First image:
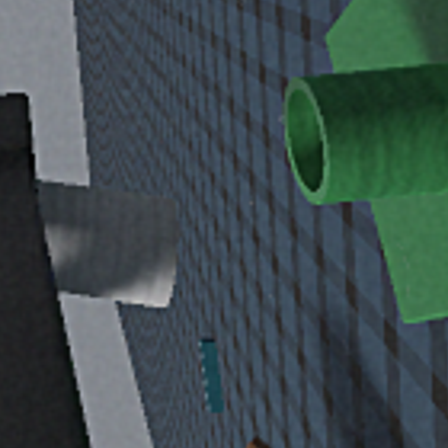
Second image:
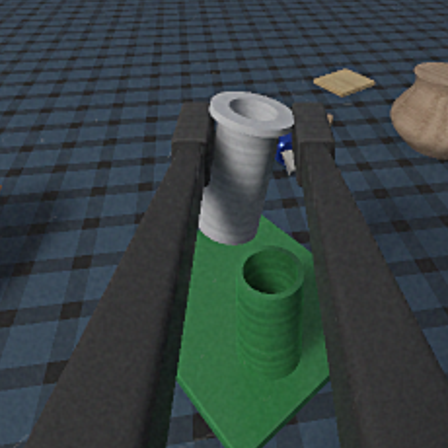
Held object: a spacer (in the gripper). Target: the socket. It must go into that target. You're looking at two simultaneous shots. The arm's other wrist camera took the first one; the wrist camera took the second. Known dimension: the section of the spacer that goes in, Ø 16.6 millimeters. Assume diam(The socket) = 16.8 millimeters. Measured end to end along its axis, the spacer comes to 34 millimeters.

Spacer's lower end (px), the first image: [167, 252]
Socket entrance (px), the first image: [304, 139]
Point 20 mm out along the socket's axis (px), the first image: [182, 151]
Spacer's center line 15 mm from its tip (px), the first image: [72, 238]
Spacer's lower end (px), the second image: [227, 223]
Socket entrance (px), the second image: [270, 270]
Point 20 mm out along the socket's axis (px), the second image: [270, 214]
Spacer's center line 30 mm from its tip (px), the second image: [250, 121]
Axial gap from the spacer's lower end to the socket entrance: 25 mm
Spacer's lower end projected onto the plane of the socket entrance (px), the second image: [228, 298]
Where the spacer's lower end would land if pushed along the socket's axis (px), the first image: [327, 237]
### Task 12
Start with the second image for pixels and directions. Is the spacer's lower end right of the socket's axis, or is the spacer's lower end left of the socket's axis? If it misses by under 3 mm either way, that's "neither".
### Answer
Left
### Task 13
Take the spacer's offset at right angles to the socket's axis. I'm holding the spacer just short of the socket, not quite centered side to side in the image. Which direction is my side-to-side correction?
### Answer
Rightward.
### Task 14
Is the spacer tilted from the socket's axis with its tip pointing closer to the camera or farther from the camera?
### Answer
Closer
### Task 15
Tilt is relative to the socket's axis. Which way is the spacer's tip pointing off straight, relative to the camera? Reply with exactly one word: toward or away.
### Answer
toward
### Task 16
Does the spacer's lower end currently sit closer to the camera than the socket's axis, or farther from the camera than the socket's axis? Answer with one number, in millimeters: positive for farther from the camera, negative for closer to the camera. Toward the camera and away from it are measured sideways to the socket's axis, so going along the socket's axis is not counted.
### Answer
-10
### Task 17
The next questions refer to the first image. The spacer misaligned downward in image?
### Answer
Yes
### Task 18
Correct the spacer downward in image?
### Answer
No
